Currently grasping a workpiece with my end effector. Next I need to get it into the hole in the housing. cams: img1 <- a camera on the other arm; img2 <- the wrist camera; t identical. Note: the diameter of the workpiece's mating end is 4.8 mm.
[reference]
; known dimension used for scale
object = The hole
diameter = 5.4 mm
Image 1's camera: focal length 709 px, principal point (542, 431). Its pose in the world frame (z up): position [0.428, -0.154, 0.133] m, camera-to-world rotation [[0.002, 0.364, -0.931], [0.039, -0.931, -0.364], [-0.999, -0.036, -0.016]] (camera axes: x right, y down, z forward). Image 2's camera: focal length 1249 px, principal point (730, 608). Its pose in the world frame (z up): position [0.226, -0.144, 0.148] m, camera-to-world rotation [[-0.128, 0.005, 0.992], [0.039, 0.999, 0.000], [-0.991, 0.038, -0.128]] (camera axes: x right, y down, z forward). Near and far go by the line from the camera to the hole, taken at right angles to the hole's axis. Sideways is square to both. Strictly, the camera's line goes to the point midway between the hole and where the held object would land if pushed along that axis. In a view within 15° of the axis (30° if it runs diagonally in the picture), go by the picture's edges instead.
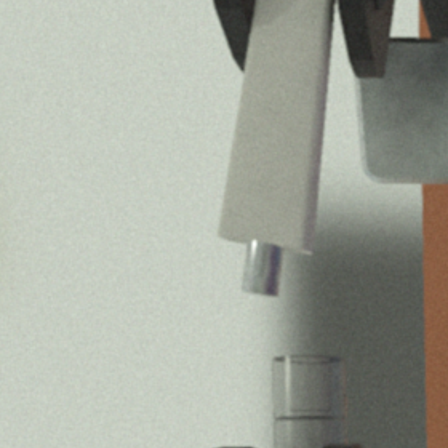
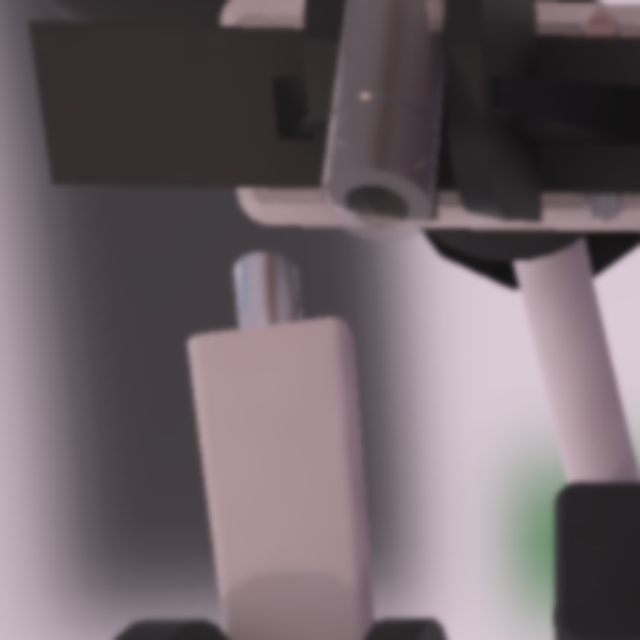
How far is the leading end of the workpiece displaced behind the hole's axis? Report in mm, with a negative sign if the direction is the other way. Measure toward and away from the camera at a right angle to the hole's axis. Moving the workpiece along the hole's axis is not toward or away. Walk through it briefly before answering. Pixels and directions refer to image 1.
Image 1: tip at (259, 294), hole at (308, 359)
Image 2: tip at (265, 268), hole at (377, 206)
Let g be the gap along the axis, d the offset away from image 1's camera, and s the offset to the right in image 1
s ≈ -6.1 mm
In image 1 it looks 8.9 mm out along the axis: 0.99 g - 0.12 d = 8.9
In image 2 it looks -8.1 mm across the axis (right is positive): -0.52 d + 0.85 s = -8.1
Solving: g = 9.7 mm, d = 5.6 mm
Final answer: 5.6

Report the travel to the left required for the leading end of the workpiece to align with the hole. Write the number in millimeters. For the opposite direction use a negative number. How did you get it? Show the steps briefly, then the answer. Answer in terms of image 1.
Tip at (259, 294), hole at (308, 359)
Gap along the axis ≈ 9.6 mm
Pushed straight in, it lands at (260, 363)
Its miss has a component of 48.2 px to the left
Scale that way ≈ 7.87 px/mm
Offset = 48.2 / 7.87 = 6.1 mm
Final answer: -6.1

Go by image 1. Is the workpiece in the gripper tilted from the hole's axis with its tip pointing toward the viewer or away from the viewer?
away

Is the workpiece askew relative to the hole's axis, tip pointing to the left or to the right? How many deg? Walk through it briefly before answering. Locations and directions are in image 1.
Tip at (259, 294)
30 mm back along its center line: (288, 72)
If it were straight, that would be at (256, 78)
The difference has a component of 32.8 px to the right
At about 7.91 px/mm, that's 32.8 / 7.91 = 4.1 mm
Its tail end leans asin(4.1 / 30) = 8° that way, so its tip points to the left
Final answer: left, 8°

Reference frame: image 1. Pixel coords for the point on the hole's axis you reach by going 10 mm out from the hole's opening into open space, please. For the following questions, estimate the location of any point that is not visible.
(307, 284)

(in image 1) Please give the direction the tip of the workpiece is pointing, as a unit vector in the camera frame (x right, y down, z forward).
[-0.15, 0.99, 0.06]

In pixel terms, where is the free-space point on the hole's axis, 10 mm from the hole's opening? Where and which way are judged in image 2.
(367, 301)

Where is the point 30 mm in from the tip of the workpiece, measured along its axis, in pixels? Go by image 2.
(300, 616)

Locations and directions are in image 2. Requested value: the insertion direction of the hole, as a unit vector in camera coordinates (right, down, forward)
[-0.03, -0.92, 0.39]

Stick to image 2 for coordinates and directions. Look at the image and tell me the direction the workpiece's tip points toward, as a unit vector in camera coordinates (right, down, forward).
[-0.19, -0.94, 0.28]

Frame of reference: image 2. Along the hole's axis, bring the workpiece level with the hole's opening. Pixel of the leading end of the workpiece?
(279, 176)

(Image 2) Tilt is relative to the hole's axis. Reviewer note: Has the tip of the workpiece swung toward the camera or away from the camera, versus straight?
The tip has swung 2° toward the camera.

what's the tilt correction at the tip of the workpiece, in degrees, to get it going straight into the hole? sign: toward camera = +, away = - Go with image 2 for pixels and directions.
-2°

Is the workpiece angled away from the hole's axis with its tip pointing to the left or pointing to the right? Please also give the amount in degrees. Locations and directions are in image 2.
left, 11°

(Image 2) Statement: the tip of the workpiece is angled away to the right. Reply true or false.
false
